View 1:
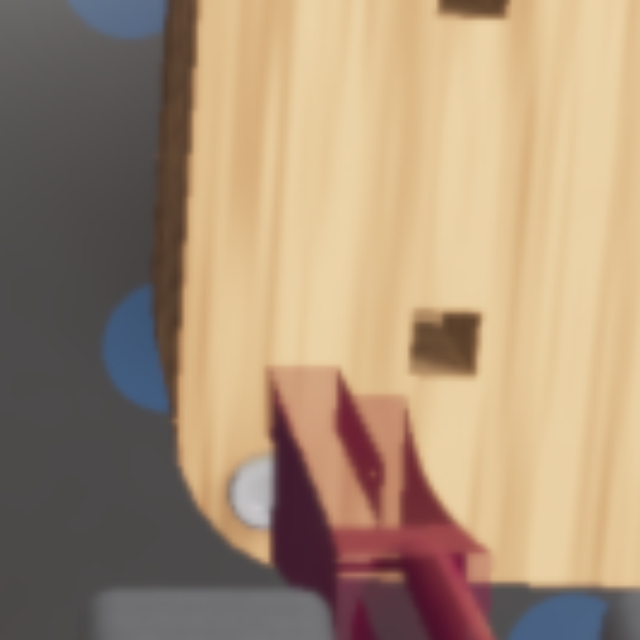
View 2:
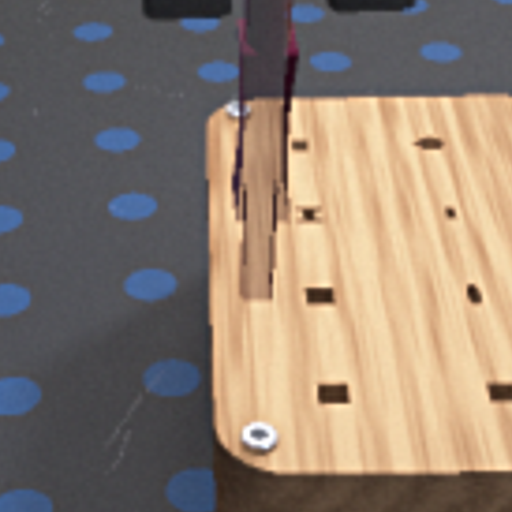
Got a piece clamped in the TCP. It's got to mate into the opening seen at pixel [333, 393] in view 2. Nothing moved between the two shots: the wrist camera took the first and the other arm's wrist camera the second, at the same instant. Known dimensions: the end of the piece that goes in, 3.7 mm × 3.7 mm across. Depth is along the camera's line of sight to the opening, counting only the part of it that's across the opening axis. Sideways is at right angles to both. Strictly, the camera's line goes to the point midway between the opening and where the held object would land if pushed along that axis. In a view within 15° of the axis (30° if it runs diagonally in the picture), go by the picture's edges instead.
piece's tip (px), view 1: [301, 397]
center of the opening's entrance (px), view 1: [444, 344]
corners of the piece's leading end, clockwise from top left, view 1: [267, 364], [336, 363], [334, 430], [265, 430]
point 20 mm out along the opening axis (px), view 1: [498, 437]
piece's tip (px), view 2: [256, 292]
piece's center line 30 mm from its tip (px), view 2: [265, 86]
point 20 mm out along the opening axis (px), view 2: [337, 266]
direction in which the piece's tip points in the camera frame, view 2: [-0.01, 0.89, 0.46]
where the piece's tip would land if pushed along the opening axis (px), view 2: [255, 391]
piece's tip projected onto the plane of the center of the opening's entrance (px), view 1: [275, 327]
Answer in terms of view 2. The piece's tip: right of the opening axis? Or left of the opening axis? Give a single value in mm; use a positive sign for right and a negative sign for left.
-10.1
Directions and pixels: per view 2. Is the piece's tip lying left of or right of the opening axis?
left
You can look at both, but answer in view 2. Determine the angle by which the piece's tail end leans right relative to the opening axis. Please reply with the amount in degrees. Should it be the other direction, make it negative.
2.0
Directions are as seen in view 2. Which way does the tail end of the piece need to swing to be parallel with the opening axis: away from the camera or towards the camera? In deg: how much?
away, 1.6°
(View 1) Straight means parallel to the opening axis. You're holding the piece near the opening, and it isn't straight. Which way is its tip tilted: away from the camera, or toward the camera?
toward
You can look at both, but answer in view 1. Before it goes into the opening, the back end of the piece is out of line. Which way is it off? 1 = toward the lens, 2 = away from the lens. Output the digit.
2
